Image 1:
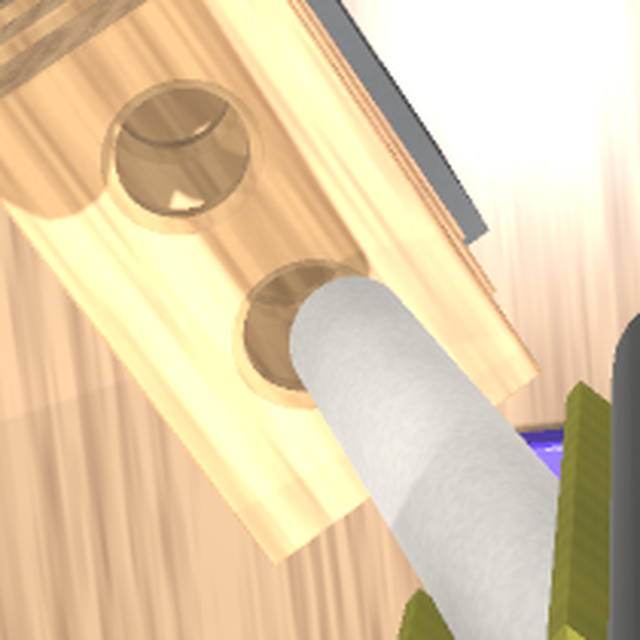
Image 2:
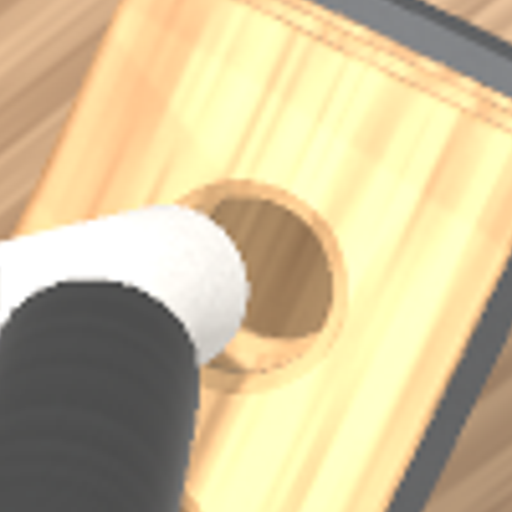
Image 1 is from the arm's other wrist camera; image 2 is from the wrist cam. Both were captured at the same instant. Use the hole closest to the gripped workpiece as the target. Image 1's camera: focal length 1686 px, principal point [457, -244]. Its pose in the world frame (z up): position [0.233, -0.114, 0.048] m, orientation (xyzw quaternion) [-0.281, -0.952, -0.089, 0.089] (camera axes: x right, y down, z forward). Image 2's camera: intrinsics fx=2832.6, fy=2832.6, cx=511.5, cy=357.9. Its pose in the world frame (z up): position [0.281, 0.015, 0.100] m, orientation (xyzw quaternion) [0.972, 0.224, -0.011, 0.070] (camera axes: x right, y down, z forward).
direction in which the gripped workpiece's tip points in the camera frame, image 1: [-0.29, 0.01, 0.96]

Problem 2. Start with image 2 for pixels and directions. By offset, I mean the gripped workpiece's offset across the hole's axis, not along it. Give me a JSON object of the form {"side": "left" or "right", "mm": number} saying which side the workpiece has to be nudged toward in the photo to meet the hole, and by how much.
{"side": "right", "mm": 4.6}

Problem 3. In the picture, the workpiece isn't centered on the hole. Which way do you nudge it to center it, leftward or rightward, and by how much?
Rightward, 4.6 mm

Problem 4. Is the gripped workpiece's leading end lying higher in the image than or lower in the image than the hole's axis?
higher

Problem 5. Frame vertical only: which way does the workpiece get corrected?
Toward the bottom
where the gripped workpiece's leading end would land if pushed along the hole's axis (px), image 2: [187, 276]
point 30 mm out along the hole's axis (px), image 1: [350, 471]

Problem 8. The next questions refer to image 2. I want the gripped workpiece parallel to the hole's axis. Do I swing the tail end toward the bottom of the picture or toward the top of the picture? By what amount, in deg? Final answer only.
0°

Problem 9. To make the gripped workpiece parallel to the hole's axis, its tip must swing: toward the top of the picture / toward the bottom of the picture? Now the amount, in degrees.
0°
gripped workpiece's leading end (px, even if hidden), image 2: [170, 287]
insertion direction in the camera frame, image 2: [0.05, -0.13, 0.99]
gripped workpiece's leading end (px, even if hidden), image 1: [348, 335]
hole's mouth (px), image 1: [310, 334]
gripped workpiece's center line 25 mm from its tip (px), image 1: [406, 415]
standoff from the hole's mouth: 8.1 mm

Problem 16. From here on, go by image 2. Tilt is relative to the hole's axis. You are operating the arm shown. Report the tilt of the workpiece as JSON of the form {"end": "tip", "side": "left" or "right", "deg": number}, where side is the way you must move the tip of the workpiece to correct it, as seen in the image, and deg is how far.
{"end": "tip", "side": "left", "deg": 9}

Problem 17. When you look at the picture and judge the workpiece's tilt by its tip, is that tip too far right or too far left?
The tip is too far right.
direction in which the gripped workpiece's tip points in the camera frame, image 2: [0.20, -0.13, 0.97]
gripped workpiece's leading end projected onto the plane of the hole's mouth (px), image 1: [337, 304]
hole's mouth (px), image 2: [241, 287]
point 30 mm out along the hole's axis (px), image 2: [181, 330]
